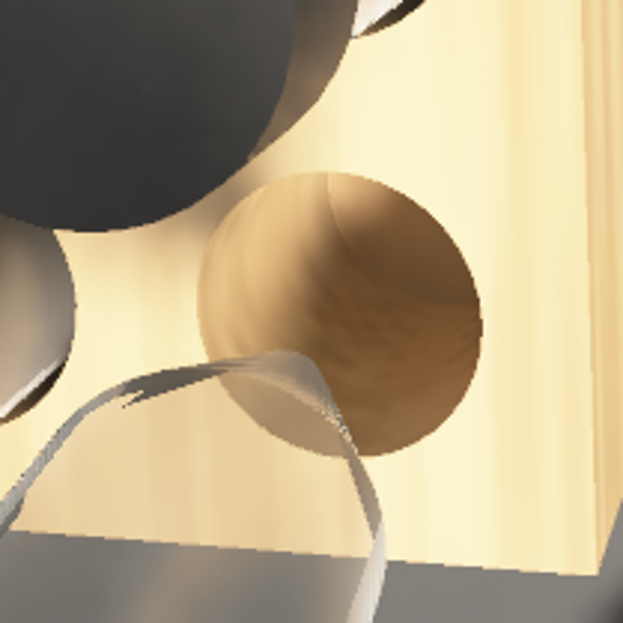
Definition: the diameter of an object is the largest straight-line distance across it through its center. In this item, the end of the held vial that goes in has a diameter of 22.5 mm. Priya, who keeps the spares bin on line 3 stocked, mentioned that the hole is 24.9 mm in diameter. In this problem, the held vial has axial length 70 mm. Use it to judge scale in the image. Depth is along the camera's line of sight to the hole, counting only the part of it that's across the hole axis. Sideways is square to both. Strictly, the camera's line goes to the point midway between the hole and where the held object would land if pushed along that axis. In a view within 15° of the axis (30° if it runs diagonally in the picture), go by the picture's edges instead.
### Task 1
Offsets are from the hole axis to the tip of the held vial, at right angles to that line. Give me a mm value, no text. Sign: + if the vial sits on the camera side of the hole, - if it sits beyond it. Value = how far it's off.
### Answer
2
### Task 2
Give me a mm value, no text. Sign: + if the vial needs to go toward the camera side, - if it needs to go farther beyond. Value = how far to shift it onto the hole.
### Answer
-2
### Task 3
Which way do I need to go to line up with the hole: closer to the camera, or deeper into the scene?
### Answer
Deeper into the scene.
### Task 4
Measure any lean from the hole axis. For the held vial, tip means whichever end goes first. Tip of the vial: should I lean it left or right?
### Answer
Right.
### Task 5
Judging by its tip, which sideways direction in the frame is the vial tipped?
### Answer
Left
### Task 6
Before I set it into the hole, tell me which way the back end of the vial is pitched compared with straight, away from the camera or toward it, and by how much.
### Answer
Toward the camera by 4.9°
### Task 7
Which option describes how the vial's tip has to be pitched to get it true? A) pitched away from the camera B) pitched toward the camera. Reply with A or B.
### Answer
B
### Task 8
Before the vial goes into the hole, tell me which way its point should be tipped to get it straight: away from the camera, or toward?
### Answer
Toward
